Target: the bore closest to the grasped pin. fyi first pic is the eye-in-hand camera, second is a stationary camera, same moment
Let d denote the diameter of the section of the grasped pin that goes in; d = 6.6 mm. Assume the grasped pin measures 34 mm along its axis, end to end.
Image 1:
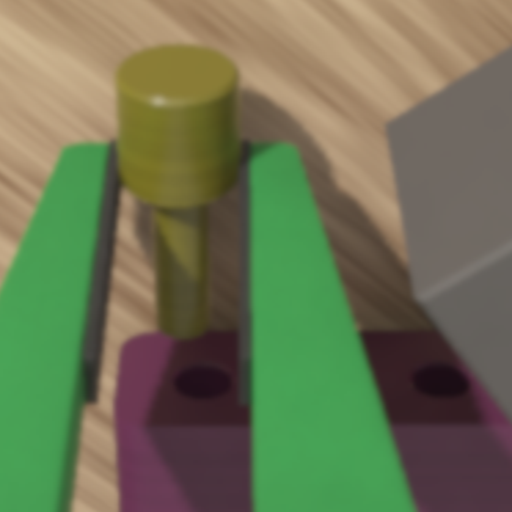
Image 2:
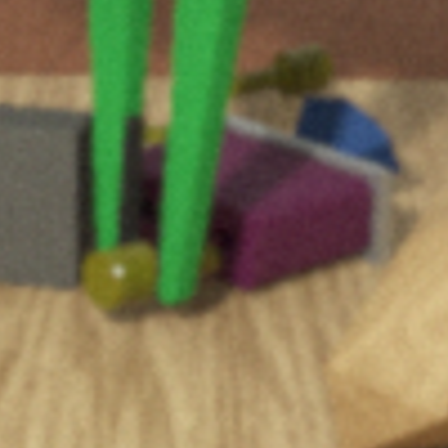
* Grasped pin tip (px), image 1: (182, 321)
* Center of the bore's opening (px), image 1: (203, 380)
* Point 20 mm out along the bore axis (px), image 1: (200, 236)
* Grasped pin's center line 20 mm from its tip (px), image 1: (179, 180)
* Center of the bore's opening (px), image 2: (225, 240)
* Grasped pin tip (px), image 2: (210, 258)
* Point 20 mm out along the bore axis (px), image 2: (162, 259)
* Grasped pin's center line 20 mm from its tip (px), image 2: (146, 271)
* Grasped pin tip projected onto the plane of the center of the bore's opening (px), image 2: (232, 251)
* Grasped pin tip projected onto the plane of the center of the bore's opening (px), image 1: (184, 370)
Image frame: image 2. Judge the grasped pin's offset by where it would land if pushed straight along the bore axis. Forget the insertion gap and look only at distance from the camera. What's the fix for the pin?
Move it away from the camera.
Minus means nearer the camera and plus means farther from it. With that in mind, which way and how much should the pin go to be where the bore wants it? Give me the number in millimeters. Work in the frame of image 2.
+1.1 mm
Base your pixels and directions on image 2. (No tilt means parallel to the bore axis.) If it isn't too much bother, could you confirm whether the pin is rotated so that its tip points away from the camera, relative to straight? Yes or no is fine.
Yes
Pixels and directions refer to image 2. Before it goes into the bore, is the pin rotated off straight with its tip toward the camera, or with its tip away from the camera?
It's rotated with its tip away from the camera.
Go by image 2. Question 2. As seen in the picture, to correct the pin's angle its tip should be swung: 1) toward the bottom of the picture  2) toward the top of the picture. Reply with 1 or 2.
2
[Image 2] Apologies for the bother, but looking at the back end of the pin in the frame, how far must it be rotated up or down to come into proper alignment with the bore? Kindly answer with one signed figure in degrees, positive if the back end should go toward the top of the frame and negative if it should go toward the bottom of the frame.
-4°
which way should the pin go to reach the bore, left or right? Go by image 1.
right
